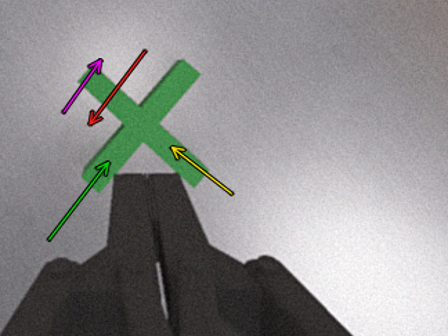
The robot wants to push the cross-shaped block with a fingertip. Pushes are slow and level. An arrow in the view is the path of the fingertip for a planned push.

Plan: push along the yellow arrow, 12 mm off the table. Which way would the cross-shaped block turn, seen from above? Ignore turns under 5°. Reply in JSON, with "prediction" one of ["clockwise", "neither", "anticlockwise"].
{"prediction": "neither"}

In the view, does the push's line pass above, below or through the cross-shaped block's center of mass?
Through it

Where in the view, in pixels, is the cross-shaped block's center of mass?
(140, 122)

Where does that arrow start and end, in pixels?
From (231, 193) to (172, 147)
